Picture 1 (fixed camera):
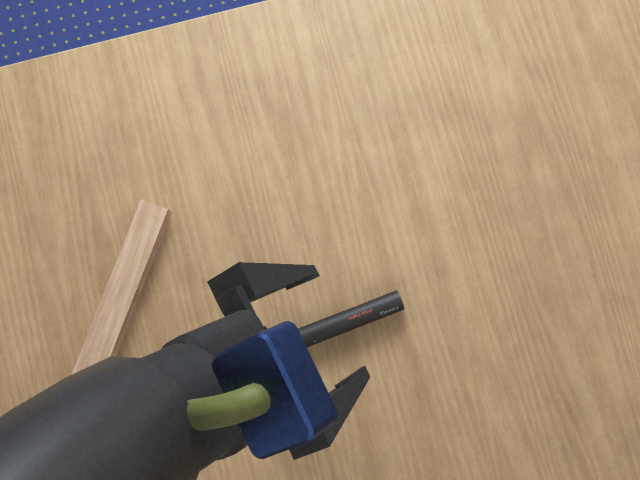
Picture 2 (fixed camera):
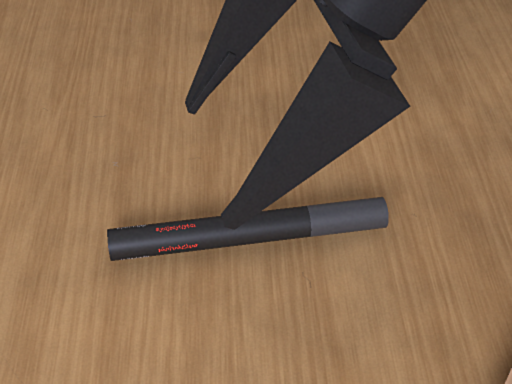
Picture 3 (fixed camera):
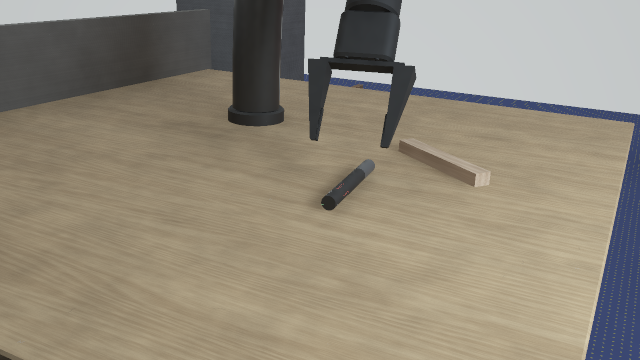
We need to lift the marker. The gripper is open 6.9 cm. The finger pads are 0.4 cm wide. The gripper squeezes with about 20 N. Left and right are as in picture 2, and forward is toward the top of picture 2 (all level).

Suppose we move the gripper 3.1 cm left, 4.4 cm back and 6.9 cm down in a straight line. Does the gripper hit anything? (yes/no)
yes
